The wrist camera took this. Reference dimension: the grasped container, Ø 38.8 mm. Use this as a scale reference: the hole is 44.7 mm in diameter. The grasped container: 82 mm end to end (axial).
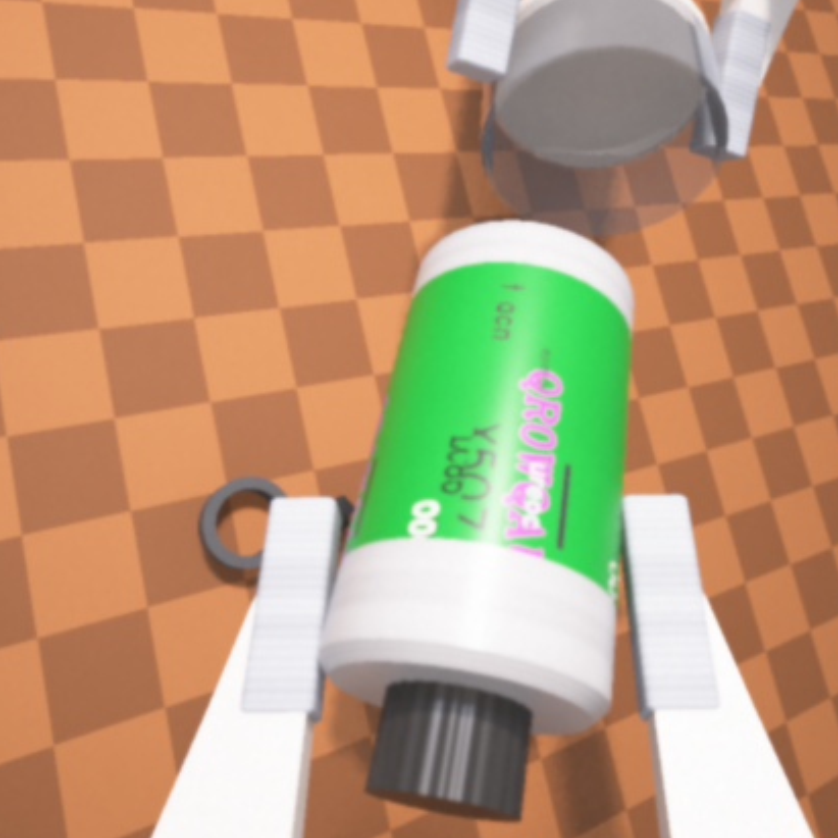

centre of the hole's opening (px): x=602, y=153
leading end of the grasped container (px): x=525, y=290
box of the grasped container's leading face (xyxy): [431, 221, 622, 347]
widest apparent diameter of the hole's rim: 238 px
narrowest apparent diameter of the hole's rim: 181 px
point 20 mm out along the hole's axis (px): x=608, y=228
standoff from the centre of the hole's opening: 28 mm
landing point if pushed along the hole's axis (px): x=525, y=184
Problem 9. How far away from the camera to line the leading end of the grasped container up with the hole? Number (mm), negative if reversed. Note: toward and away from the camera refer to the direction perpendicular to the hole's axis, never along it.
-7
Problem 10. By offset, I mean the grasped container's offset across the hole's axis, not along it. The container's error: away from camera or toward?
Away from the camera.
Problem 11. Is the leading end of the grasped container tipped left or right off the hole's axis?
right
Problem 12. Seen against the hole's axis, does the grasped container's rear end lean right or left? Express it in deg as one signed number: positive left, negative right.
7
